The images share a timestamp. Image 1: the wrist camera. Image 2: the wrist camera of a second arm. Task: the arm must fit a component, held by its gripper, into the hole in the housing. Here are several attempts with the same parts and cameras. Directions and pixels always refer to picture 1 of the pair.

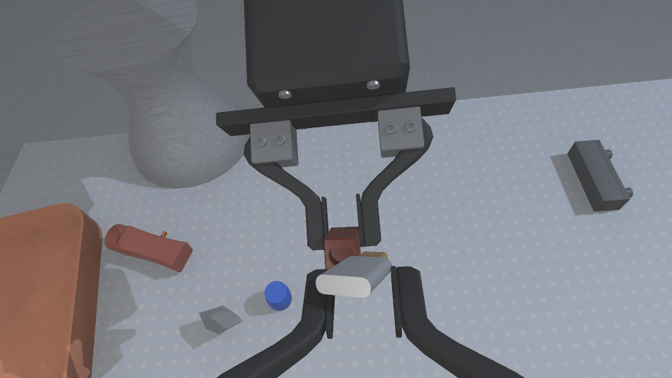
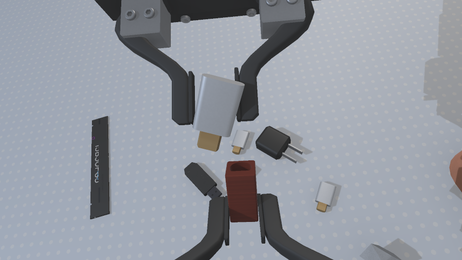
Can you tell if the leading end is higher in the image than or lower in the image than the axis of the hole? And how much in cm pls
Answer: higher, 0.2 cm
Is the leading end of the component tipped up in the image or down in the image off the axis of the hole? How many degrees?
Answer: up, 1°
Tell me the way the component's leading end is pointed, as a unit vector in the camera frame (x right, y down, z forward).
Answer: [0.40, -0.10, 0.91]

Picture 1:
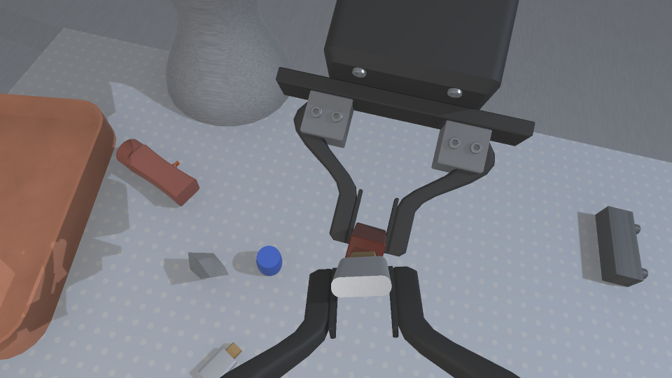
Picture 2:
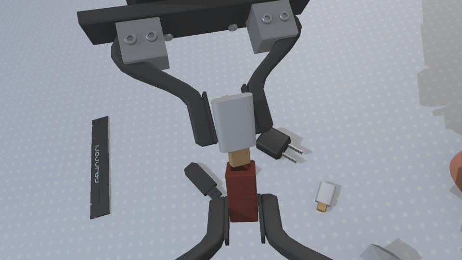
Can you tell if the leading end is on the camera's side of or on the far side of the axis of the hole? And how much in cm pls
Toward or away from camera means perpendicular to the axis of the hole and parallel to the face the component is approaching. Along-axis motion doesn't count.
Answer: 0.0 cm
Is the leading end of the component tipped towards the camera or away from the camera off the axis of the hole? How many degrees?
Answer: away, 2°
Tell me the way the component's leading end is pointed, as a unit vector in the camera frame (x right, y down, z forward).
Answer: [0.09, -0.08, 0.99]
